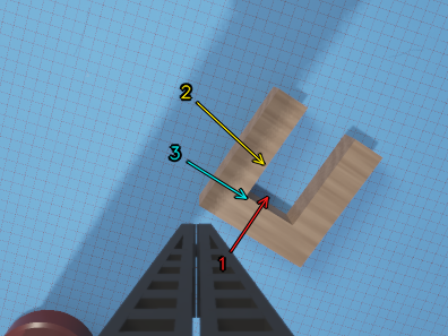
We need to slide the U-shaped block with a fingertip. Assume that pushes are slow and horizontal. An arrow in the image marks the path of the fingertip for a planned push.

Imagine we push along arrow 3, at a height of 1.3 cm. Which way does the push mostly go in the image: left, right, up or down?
right

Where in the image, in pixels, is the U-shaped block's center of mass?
(282, 184)

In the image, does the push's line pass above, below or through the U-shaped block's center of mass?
Below it

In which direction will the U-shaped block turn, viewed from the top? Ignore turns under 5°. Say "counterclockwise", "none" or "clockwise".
counterclockwise
